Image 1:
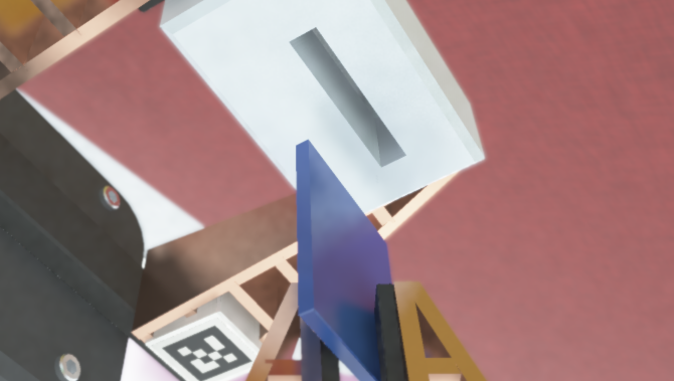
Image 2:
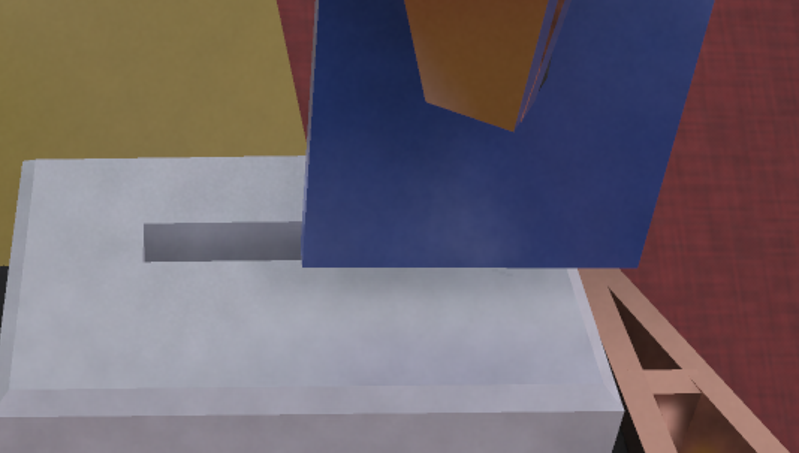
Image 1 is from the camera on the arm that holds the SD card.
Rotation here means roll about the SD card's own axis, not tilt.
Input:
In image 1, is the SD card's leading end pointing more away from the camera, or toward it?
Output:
Away

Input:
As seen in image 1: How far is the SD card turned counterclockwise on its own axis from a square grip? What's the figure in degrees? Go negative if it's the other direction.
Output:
+31

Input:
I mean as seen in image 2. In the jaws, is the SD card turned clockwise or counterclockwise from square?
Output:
Counterclockwise

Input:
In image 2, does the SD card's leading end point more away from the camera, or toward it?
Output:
Away
